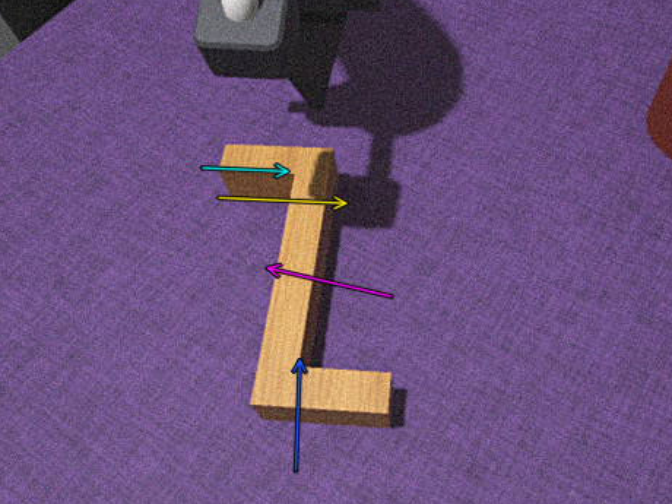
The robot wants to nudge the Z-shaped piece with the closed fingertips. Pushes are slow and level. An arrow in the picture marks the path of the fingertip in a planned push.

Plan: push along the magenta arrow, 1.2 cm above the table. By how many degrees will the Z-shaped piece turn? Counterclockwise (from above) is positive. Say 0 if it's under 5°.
0
